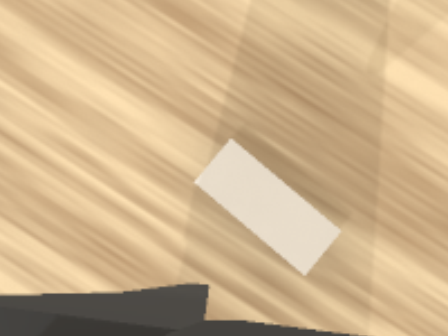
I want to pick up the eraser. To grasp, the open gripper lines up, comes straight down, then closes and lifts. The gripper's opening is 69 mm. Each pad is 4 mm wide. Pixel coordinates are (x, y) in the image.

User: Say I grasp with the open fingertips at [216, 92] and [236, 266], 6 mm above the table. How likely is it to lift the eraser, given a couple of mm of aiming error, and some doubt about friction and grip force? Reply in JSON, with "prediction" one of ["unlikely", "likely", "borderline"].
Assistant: {"prediction": "borderline"}
